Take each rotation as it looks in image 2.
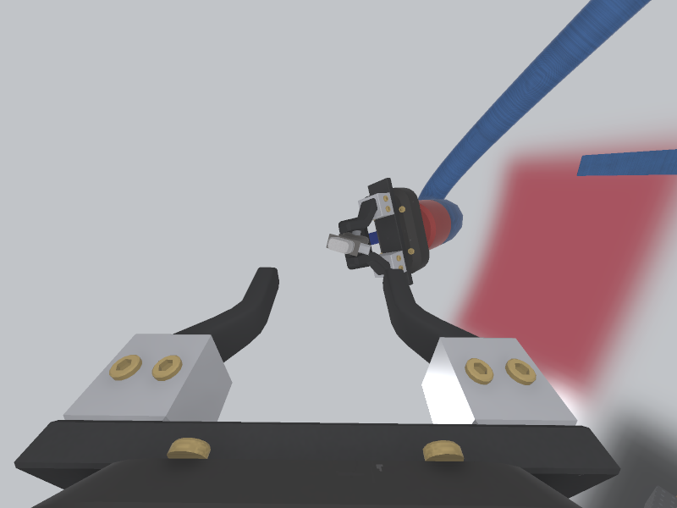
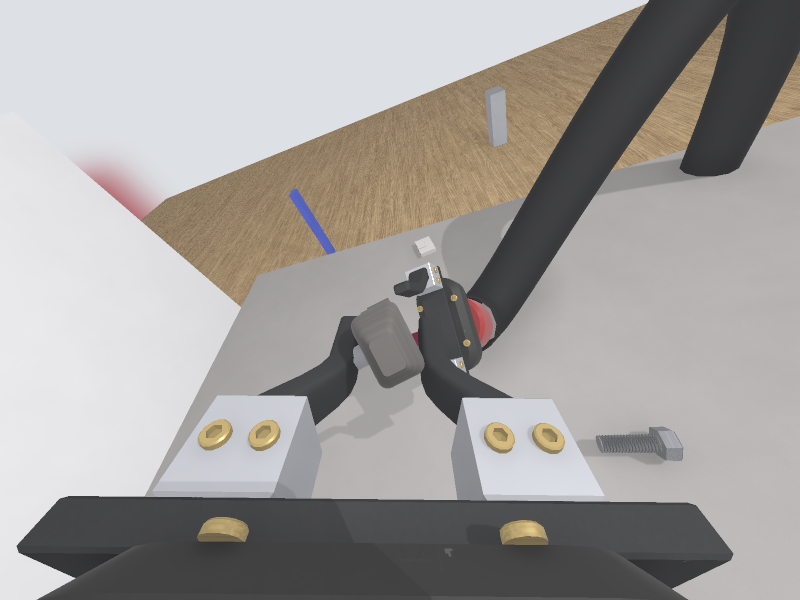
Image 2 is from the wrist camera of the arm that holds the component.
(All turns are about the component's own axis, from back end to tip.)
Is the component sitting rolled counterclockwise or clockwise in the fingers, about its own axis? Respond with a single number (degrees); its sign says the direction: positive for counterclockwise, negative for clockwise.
27
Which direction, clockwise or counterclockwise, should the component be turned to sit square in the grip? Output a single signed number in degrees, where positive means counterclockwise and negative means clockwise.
-27
